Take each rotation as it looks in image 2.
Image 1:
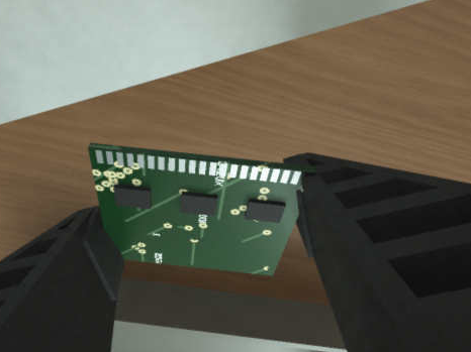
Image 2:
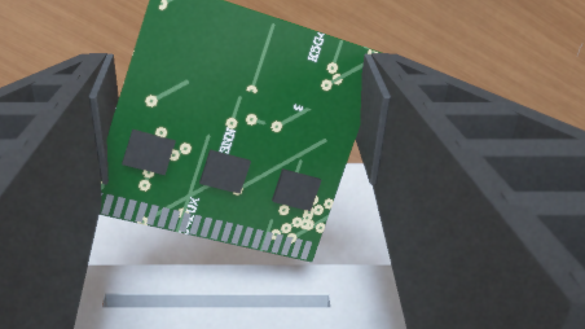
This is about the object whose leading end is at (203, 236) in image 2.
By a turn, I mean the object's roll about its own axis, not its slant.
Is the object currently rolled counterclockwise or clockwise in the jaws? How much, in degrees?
12° counterclockwise
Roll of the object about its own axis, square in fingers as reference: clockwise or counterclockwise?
Counterclockwise
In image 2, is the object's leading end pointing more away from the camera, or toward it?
Away
